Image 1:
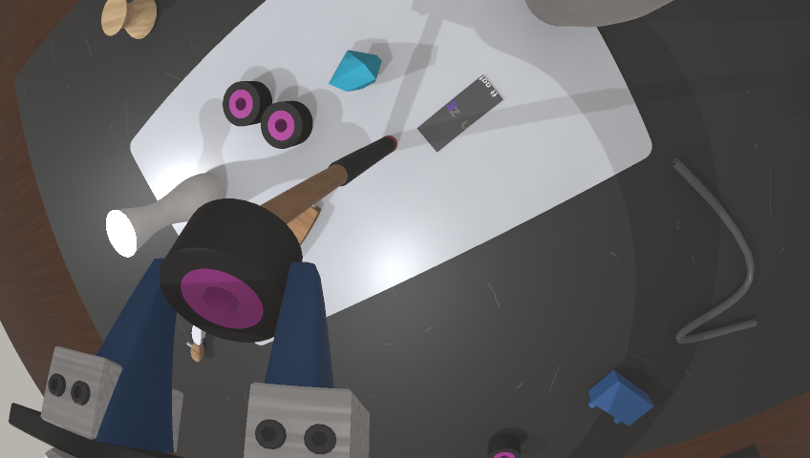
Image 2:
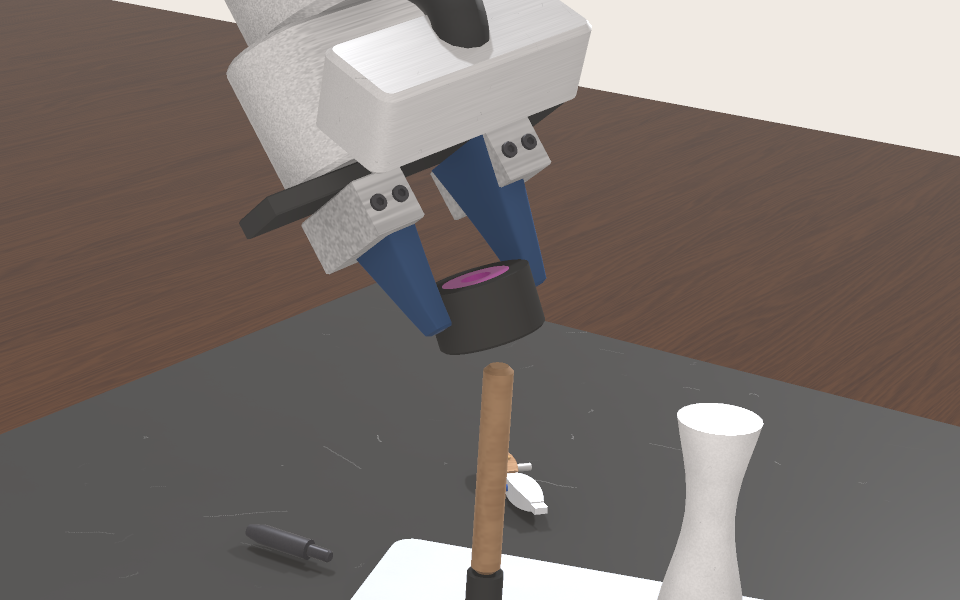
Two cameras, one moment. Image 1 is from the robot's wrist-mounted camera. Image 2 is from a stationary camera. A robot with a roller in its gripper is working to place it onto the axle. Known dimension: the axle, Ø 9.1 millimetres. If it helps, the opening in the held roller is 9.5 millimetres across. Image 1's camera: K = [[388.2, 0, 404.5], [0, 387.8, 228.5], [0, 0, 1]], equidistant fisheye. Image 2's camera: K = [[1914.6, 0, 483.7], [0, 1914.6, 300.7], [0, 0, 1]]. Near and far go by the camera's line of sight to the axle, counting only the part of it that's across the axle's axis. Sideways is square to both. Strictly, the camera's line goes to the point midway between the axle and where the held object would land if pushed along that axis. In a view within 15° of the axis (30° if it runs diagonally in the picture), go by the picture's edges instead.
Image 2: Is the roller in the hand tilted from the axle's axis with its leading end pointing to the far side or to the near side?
Near side
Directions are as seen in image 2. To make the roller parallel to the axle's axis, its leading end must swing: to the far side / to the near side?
Far side
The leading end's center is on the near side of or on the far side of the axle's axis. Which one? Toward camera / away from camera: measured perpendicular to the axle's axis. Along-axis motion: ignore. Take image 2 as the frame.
Far side
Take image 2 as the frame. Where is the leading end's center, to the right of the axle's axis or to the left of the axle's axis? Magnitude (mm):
Left, 2.2 mm
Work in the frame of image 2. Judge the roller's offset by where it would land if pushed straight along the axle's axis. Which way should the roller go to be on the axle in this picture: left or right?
right
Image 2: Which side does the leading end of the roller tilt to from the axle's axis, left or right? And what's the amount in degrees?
Right, 20°
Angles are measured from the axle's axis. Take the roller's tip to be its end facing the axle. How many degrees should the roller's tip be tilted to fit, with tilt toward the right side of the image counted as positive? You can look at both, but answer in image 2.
-20°
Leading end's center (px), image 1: (244,247)
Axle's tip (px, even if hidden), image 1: (258,225)
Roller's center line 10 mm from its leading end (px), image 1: (232,274)
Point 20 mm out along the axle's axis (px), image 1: (216,253)
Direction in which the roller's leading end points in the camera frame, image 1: [0.00, -0.62, 0.78]
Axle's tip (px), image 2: (498,365)
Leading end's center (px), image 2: (493,336)
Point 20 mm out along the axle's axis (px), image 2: (503,301)
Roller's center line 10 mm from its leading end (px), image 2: (483,304)
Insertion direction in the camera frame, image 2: [-0.06, 0.95, 0.32]
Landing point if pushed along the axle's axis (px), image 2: (491,362)
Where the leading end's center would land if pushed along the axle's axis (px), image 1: (259,237)
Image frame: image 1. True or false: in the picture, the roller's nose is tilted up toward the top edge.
True
